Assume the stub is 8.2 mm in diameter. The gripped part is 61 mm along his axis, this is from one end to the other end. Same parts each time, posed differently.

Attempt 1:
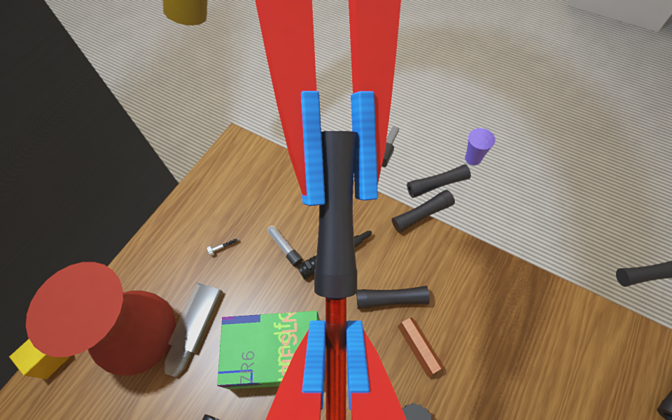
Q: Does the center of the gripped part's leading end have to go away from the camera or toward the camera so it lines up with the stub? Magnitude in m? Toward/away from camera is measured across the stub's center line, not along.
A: 0.0000 m
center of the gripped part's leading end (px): (335, 291)
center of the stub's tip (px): (336, 297)
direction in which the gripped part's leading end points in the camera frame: [0.00, 1.00, 0.10]

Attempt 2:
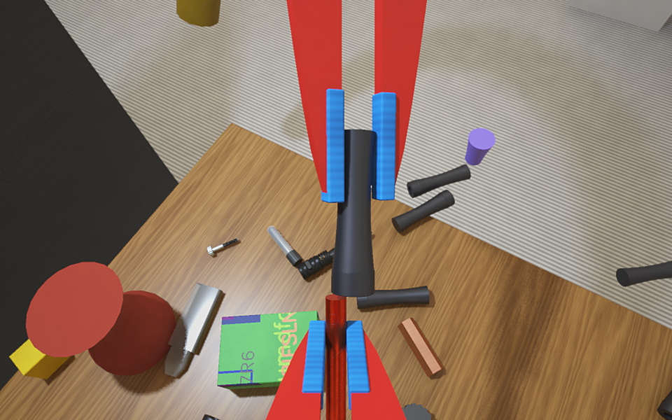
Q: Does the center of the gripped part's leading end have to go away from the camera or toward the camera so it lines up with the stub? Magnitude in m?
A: away, 0.0022 m
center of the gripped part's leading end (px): (352, 292)
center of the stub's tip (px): (336, 297)
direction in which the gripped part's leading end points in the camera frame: [-0.01, 1.00, 0.01]

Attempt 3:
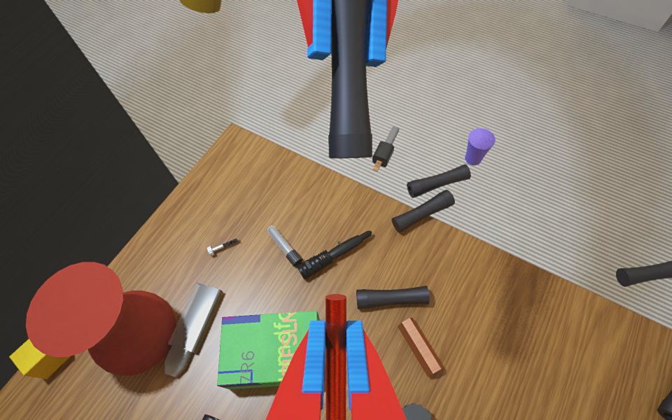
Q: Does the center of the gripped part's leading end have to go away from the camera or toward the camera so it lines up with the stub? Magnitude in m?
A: toward, 0.0024 m
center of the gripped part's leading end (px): (350, 157)
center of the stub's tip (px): (336, 297)
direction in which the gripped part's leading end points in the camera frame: [0.03, 0.99, 0.15]

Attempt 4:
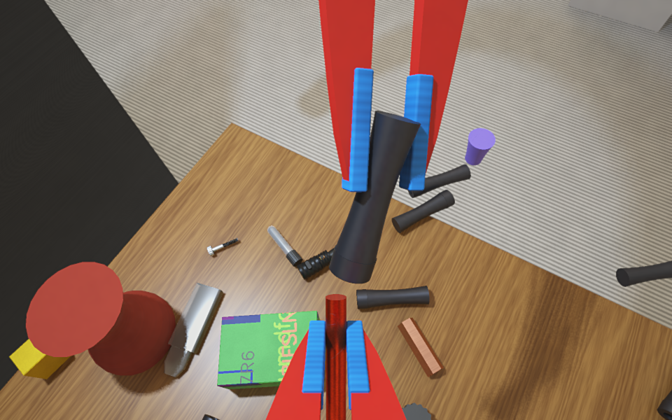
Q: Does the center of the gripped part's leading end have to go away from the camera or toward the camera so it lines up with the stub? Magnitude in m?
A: away, 0.0001 m
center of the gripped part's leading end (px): (349, 272)
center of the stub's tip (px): (336, 297)
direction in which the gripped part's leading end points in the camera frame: [-0.26, 0.91, 0.33]

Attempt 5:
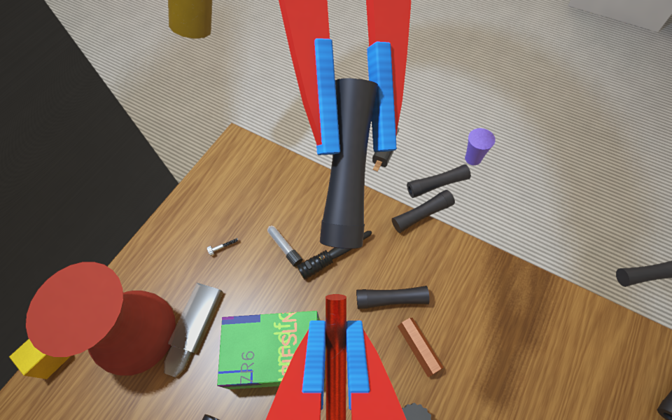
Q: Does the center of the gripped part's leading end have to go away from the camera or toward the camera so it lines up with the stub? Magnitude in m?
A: toward, 0.0012 m
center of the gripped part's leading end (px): (341, 244)
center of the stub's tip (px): (336, 297)
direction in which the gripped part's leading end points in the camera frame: [-0.09, 0.99, 0.11]

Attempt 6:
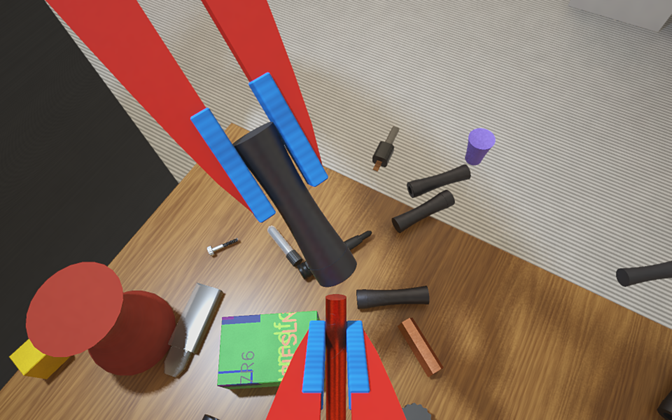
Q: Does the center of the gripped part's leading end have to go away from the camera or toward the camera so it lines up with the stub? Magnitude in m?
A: away, 0.0013 m
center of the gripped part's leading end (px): (337, 272)
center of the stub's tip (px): (336, 297)
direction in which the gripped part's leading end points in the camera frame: [0.47, 0.81, 0.36]

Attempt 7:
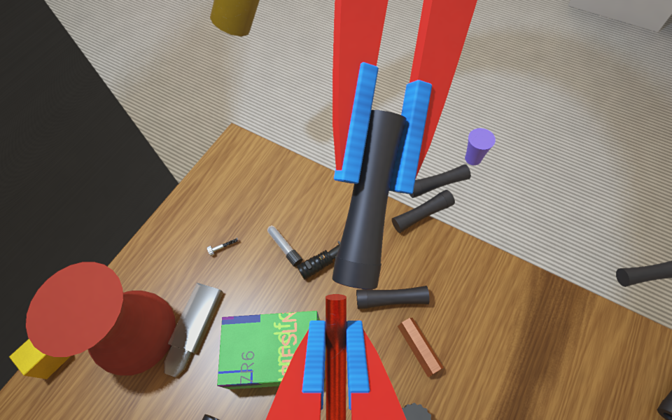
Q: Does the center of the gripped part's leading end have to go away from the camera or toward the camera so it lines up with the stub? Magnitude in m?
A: away, 0.0106 m
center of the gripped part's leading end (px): (354, 283)
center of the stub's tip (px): (336, 297)
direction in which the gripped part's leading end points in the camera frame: [-0.17, 0.98, 0.03]

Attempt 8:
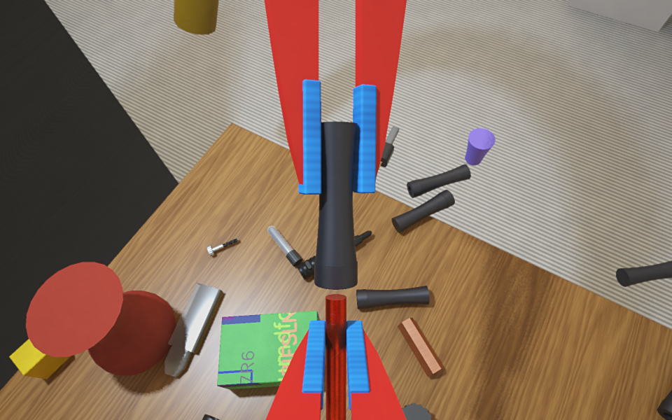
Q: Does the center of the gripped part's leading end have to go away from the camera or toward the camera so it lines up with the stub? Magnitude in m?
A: 0.0000 m
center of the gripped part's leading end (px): (335, 283)
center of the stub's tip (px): (336, 297)
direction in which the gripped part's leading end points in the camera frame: [0.00, 1.00, 0.10]
